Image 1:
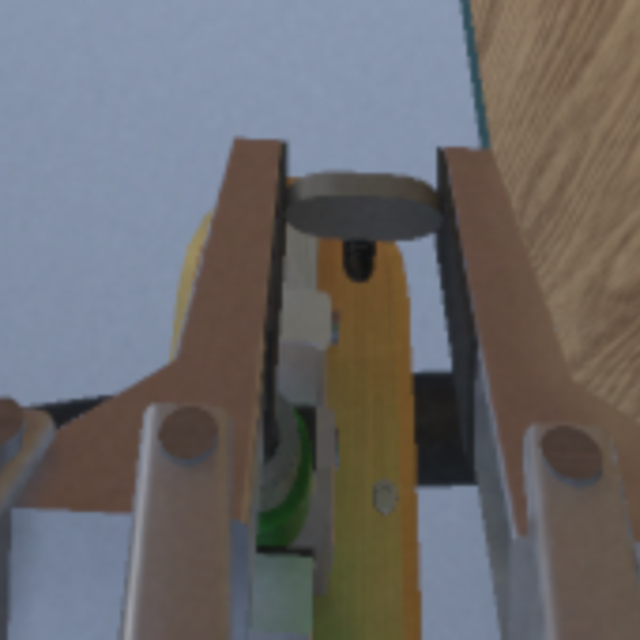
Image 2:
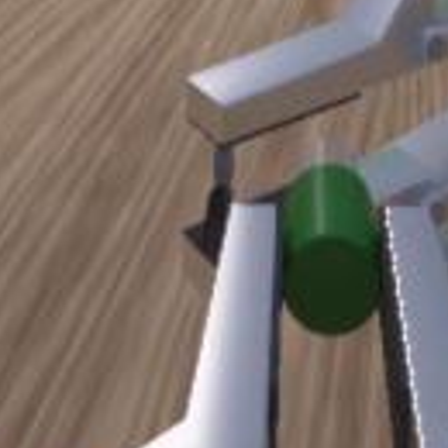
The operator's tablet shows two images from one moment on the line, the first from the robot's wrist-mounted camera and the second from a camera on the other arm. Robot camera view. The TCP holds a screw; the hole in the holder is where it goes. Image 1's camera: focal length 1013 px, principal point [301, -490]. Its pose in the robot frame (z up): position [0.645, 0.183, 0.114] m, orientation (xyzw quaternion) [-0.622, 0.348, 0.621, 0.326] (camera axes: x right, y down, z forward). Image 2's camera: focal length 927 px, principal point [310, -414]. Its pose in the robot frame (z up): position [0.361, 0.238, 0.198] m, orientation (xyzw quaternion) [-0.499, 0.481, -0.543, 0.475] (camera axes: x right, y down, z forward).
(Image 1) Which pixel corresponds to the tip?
[358, 264]

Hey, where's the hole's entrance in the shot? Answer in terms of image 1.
[257, 436]

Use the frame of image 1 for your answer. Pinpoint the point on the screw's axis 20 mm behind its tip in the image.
[363, 196]

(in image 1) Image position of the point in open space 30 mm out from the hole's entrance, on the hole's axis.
[249, 347]

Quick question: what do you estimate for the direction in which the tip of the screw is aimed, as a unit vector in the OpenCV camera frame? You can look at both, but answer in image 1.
[0.00, 0.81, 0.58]

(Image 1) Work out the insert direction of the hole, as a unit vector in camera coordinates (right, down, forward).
[0.00, 0.81, 0.58]

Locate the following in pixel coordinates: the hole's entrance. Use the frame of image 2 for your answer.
[326, 169]

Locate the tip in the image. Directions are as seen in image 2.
[213, 244]

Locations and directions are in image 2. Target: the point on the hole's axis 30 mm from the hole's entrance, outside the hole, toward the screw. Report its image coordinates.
[322, 71]

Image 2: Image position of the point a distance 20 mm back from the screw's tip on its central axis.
[225, 164]

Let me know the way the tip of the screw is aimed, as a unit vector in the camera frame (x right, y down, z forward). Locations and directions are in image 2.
[0.01, -0.05, -1.00]

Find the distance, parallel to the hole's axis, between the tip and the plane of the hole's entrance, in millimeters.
1 mm

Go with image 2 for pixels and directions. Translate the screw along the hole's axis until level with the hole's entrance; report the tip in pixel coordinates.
[213, 248]

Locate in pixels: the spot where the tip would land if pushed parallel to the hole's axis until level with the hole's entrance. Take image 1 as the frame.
[358, 267]

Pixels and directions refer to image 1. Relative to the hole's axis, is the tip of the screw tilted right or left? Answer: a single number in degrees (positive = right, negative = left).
0

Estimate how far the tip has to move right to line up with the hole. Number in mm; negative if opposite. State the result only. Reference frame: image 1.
-12

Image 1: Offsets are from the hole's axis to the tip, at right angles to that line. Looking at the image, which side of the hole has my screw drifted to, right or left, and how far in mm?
Right, 12 mm

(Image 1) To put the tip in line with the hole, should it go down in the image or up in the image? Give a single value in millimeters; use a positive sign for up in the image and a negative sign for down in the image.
-16

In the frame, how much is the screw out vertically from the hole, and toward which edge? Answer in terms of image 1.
16 mm, toward the top edge

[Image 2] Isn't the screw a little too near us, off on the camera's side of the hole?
No

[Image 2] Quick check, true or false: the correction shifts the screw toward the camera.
True

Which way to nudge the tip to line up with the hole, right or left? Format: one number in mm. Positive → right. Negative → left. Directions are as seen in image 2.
16

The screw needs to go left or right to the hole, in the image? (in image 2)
Right

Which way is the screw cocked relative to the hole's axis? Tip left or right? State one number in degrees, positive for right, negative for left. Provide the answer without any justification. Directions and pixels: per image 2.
0
